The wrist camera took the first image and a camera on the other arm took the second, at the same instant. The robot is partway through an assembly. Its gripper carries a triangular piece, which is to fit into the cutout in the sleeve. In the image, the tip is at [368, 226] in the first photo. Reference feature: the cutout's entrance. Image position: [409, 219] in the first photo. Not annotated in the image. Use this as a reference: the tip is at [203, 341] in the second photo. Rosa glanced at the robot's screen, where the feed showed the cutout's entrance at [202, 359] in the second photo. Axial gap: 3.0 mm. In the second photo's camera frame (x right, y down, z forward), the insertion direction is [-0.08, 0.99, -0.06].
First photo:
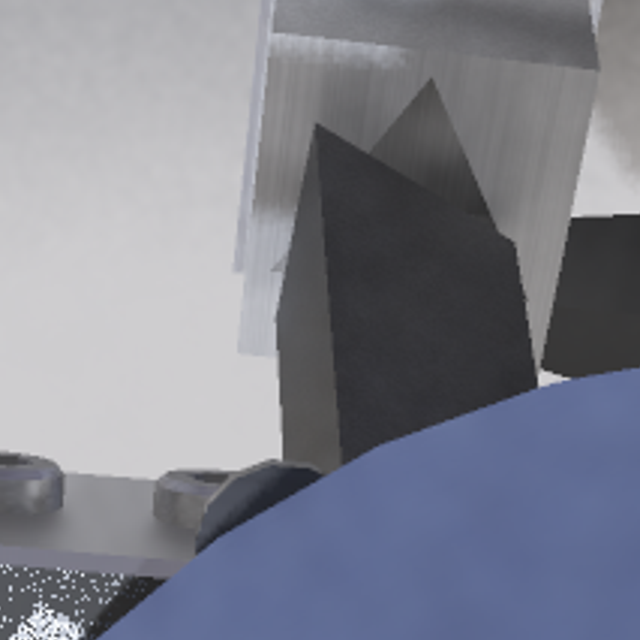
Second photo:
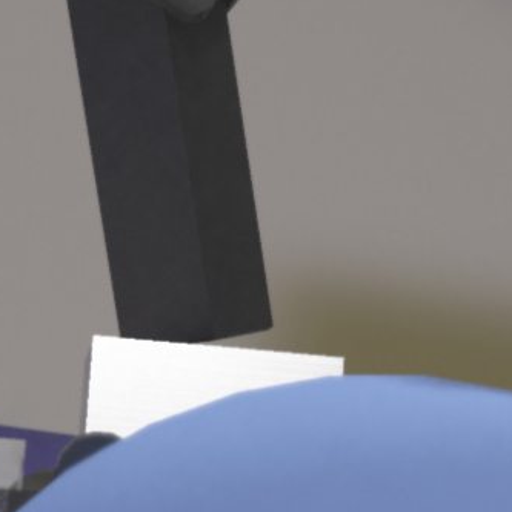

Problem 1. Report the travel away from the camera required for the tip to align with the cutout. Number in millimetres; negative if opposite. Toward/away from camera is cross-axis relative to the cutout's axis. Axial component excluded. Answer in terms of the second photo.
-3.6
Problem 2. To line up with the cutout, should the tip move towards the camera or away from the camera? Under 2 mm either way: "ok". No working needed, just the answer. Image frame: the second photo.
towards
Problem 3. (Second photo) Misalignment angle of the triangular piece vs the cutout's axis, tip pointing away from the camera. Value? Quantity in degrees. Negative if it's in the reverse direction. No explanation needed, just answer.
+9
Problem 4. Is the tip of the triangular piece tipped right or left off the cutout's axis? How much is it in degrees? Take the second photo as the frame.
13° right
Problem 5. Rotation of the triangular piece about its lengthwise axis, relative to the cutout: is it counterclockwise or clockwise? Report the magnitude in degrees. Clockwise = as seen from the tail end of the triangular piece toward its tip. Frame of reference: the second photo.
27° counterclockwise
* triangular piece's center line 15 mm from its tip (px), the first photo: [380, 354]
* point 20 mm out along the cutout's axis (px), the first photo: [408, 337]
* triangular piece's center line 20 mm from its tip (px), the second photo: [181, 196]
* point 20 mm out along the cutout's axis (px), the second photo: [213, 213]
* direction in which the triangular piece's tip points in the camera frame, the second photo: [0.16, 0.98, 0.07]
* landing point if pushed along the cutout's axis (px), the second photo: [201, 363]
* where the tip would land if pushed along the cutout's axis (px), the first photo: [368, 210]
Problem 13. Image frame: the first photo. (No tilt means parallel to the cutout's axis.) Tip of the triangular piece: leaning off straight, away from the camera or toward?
Toward
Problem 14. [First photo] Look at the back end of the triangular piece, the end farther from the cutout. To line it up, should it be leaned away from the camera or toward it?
Toward it
